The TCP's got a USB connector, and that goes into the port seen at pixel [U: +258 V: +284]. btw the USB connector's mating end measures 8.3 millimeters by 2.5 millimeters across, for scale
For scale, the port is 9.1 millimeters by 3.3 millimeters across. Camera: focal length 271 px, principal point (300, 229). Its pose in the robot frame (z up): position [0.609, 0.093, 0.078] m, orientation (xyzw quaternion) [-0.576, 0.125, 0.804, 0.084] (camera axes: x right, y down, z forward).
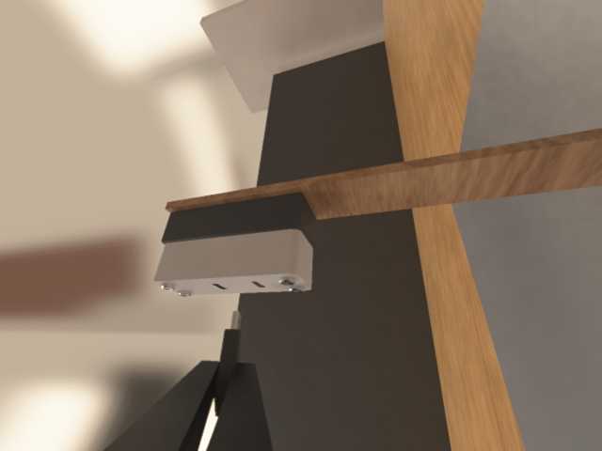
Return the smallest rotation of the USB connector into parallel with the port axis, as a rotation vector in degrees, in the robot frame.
[-1, 0, 0]

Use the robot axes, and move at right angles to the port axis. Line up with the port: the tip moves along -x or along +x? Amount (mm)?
1.1 mm -x

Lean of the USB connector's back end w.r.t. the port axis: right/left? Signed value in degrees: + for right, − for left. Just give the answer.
1

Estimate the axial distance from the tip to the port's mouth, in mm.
11.8

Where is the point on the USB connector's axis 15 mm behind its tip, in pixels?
(231, 353)

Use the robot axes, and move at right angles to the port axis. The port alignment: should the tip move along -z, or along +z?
-z

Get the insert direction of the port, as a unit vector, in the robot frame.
[-0.20, 0.98, 0.00]

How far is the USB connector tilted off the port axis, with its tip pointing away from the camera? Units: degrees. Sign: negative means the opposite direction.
1

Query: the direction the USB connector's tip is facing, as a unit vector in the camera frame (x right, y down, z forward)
[0.03, -0.88, 0.48]

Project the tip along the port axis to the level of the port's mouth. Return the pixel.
(242, 284)

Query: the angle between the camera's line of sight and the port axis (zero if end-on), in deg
74

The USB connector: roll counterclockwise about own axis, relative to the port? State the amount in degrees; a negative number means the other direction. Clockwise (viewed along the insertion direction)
-21

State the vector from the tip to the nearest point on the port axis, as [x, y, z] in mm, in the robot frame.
[-1.1, -0.2, -7.3]

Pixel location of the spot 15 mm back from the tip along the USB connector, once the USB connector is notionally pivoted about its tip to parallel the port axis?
(230, 353)

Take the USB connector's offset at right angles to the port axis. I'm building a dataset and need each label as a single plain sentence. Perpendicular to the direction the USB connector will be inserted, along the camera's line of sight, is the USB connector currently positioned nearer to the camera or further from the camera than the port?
It is positioned further from the camera.

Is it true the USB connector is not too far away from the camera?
No
